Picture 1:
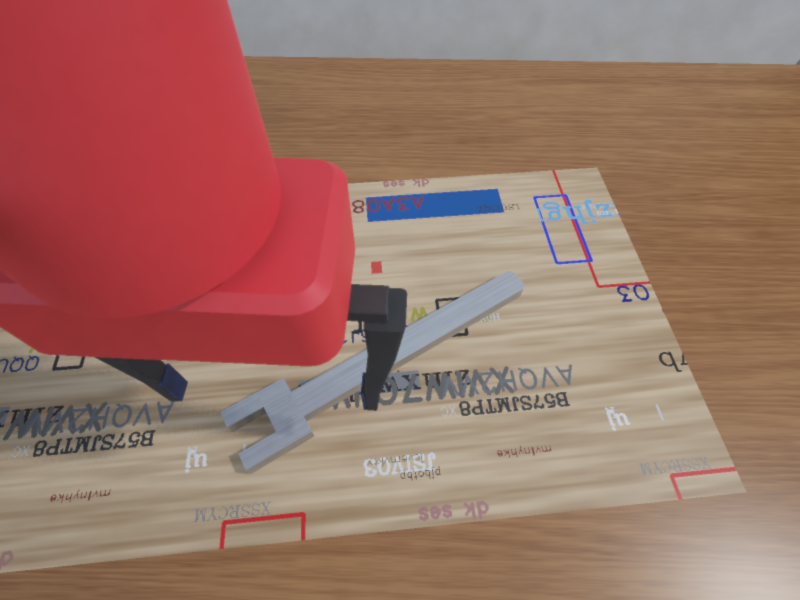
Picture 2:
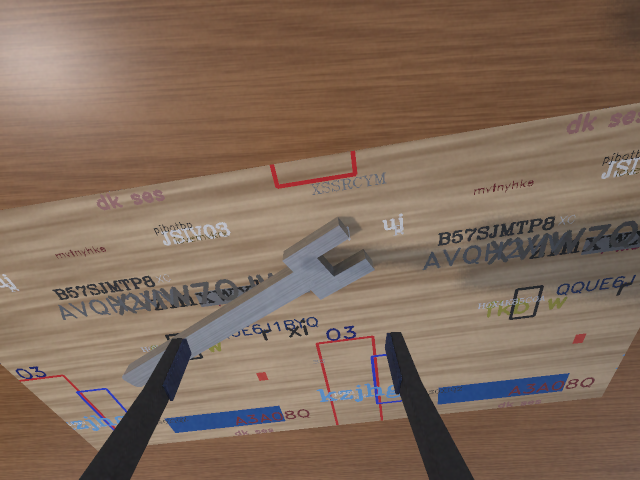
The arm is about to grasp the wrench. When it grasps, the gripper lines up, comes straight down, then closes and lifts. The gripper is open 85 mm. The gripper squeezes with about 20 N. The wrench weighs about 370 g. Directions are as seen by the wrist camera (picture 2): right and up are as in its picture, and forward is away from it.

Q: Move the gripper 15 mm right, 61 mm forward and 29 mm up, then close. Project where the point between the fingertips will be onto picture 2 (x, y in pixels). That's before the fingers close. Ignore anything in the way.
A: (320, 264)

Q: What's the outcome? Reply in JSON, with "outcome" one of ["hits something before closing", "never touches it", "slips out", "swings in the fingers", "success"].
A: {"outcome": "success"}
